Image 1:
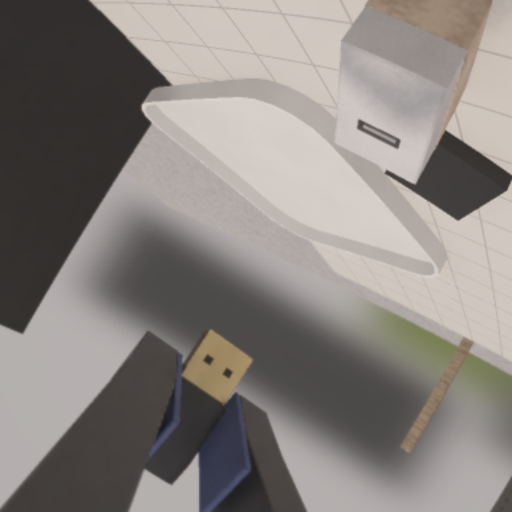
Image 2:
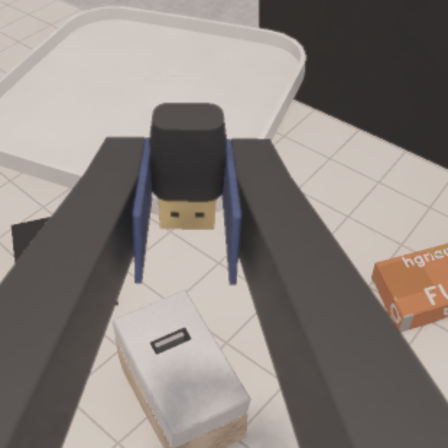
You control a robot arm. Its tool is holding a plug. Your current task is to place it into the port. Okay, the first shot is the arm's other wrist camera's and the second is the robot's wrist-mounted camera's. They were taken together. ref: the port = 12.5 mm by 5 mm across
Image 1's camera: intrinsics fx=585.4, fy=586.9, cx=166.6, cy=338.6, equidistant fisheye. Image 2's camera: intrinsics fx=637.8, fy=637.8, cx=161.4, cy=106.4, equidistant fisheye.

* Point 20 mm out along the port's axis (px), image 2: [170, 311]
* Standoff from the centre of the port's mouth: 68.6 mm
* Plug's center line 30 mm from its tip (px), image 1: [154, 457]
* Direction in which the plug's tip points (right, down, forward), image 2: [0.02, 0.72, 0.69]
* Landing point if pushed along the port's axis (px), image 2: [184, 349]

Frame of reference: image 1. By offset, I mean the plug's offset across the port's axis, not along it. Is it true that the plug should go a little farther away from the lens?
Yes

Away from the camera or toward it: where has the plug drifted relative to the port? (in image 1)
Toward it
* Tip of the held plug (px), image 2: [187, 221]
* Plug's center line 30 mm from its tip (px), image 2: [188, 126]
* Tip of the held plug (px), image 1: [229, 344]

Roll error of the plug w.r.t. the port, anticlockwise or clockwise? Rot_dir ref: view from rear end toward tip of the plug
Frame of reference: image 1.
Clockwise

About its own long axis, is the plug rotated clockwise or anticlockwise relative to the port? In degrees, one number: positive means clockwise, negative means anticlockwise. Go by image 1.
28
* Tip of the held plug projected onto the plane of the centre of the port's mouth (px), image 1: [371, 119]
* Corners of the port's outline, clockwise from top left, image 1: [358, 118], [401, 139], [398, 149], [356, 129]

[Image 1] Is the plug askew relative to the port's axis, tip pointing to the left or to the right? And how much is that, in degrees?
0 deg
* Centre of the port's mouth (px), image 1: [378, 134]
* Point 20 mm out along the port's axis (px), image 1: [344, 190]

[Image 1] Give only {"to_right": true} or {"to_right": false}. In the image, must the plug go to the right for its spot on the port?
{"to_right": true}

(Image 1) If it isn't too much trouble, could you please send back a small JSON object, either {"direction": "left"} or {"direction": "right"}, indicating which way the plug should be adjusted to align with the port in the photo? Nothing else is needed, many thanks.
{"direction": "right"}
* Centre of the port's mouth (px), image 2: [170, 340]
